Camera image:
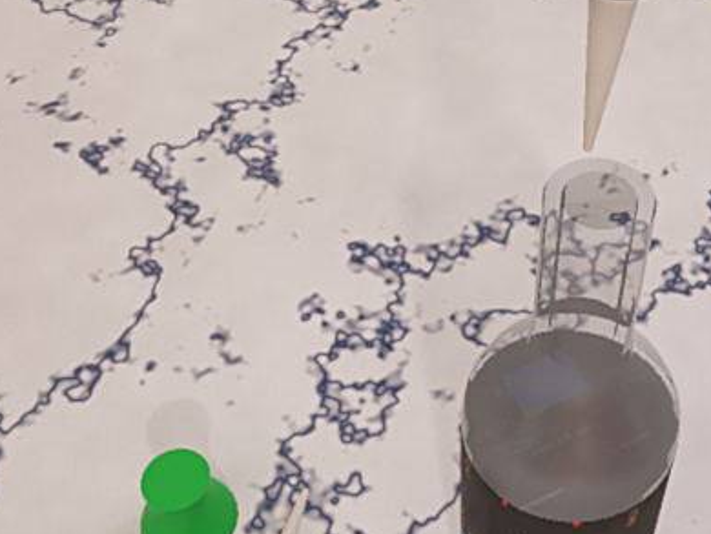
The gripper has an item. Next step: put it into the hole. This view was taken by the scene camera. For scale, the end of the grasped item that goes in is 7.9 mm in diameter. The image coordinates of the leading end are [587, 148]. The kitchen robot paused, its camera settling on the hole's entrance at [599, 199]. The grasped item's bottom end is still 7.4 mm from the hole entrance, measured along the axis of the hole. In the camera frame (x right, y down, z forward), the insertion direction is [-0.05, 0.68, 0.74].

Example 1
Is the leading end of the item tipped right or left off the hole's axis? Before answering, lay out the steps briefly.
Leading end at [587, 148]
20 mm back along its center line: [602, 58]
If it were straight, that would be at [598, 58]
The difference has a component of 4.8 px right
At about 6.6 px/mm, that's 4.8 / 6.6 = 0.7 mm
Its top leans asin(0.7 / 20) = 2° that way, so its leading end points left
So: Left
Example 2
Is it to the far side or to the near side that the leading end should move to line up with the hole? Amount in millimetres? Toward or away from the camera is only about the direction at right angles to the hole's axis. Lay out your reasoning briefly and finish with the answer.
Leading end at [587, 148], hole at [599, 199]
Gap along the axis ≈ 7.4 mm
Pushed straight in, it lands at [583, 179]
Its miss has a component of 18.6 px to the far side
Scale that way ≈ 4.48 px/mm
Offset = 18.6 / 4.48 = 4.2 mm
So: 4.2 mm to the near side
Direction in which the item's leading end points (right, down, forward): [-0.09, 0.68, 0.73]
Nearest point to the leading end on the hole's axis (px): [603, 169]
